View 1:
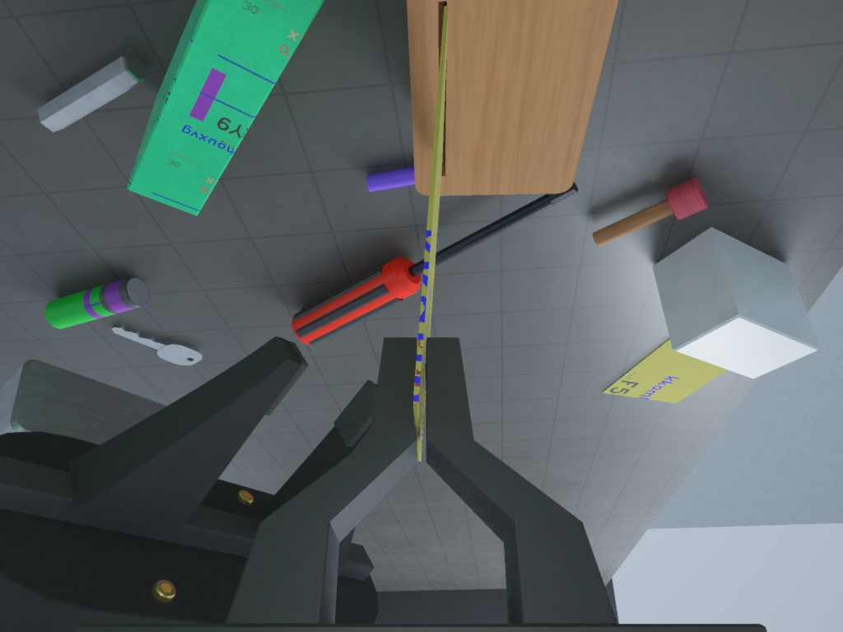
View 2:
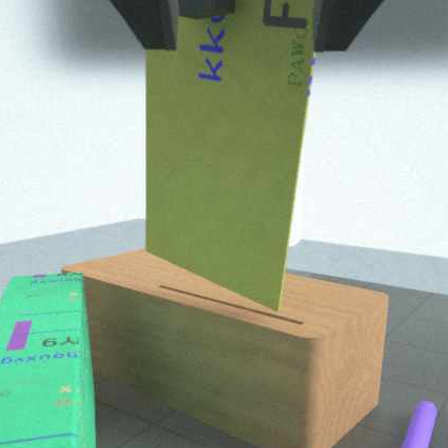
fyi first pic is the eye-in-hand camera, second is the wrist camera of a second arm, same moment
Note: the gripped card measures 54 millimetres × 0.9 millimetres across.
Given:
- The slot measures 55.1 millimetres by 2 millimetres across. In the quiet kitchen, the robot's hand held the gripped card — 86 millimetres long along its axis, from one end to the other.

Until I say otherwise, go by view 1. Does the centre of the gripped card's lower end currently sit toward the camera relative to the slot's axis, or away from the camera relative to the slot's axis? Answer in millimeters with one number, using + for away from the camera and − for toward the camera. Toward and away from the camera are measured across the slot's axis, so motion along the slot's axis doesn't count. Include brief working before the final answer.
View 1: tip at [443, 95], slot at [442, 100]
View 2: tip at [206, 278], slot at [223, 302]
Let g be the gap along the axis, d the offset away from view 1's camera, and s the offset to the right in view 1
s ≈ 0.2 mm
In view 1 it looks -1.2 mm out along the axis: 0.63 g + 0.78 d = -1.2
In view 2 it looks 7.1 mm out along the axis: 0.95 g - 0.2 d + 0.25 s = 7.1
Solving: g = 6.1 mm, d = -6.4 mm
Final answer: -6.4
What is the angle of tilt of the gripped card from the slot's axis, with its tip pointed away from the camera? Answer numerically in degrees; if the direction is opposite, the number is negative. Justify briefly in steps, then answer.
If it were straight, the gripped card would be seen about 39° from end-on
It's seen about 48° from end-on
Its rear end leans 48 - 39 = 9° away from the camera, so its tip points toward the camera
Final answer: -9
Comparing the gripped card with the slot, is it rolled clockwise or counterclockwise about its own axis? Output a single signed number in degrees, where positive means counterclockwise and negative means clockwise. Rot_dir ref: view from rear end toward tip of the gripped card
-1
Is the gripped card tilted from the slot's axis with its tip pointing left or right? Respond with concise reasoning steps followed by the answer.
Tip at [443, 95]
50 mm back along its center line: [429, 275]
If it were straight, that would be at [448, 255]
The difference has a component of 19.6 px left
At about 4.7 px/mm, that's 19.6 / 4.7 = 4.2 mm
Its rear end leans asin(4.2 / 50) = 5° that way, so its tip points right
Final answer: Right
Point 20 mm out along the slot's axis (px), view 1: [444, 154]
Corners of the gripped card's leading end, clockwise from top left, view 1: [444, 10], [448, 11], [442, 158], [439, 158]
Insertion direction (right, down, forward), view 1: [0.00, -0.84, 0.54]
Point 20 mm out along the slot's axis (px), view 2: [222, 235]
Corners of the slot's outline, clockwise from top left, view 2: [157, 286], [161, 285], [303, 322], [299, 324]
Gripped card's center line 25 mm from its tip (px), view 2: [211, 196]
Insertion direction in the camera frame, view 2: [0.00, 0.95, 0.32]
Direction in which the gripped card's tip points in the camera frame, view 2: [-0.08, 0.88, 0.47]
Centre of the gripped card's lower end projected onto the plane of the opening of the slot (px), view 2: [206, 298]
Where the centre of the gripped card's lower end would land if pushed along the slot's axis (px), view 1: [442, 79]
